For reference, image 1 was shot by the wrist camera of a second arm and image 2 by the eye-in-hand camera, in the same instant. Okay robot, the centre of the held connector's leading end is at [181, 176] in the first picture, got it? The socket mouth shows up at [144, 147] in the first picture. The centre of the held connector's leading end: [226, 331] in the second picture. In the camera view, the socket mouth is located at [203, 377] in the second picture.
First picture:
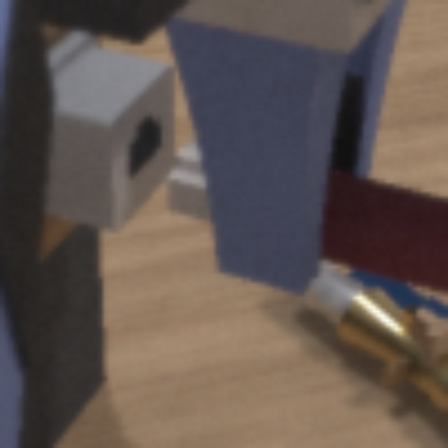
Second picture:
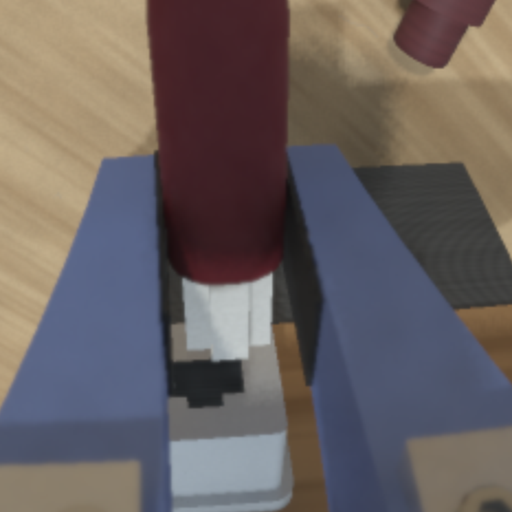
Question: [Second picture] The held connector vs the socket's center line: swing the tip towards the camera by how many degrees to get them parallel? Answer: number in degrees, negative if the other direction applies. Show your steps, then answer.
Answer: If it were straight, the held connector would be seen about 42° from end-on
It's seen about 42° from end-on
Its tail end leans 42 - 42 = 0°
Answer: 0
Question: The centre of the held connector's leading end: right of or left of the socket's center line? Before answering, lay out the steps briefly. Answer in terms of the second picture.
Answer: Tip at [226, 331], socket at [203, 377]
Gap along the axis ≈ 8.7 mm
Pushed straight in, it lands at [226, 369]
Its miss has a component of 23.5 px right
Scale that way ≈ 6.63 px/mm
Offset = 23.5 / 6.63 = 3.5 mm
Answer: Right
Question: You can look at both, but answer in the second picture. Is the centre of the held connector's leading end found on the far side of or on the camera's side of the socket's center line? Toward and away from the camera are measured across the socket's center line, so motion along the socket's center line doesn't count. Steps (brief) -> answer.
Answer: The second picture: tip at [226, 331], socket at [203, 377]
The first picture: tip at [181, 176], socket at [144, 147]
Let g be the gap along the axis, d the offset away from the second picture's camera, and s the offset to the right in the second picture
s ≈ 3.6 mm
In the second picture it looks 6.4 mm out along the axis: 0.62 g + 0.78 d - 0.02 s = 6.4
In the first picture it looks 7.1 mm out along the axis: 0.92 g + 0.21 d - 0.33 s = 7.1
Solving: g = 8.7 mm, d = 1.4 mm
Answer: Far side
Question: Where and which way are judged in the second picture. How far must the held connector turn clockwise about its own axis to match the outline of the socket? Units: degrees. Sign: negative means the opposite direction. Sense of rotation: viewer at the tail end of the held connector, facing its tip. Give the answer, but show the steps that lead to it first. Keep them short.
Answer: Across its tip, its midline runs from [186, 334] to [266, 328]
Matched to the socket, that would run from [186, 334] to [266, 328]
So it's rolled about 0°
Answer: 0
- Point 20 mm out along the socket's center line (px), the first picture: [252, 175]
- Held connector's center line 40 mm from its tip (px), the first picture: [414, 237]
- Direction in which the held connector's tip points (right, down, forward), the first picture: [-0.90, -0.23, 0.37]
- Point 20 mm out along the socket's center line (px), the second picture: [199, 282]
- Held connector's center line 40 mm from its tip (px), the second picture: [220, 84]
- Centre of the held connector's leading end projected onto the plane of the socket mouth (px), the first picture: [135, 164]
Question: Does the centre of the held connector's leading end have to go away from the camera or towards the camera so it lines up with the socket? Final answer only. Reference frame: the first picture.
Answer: Away
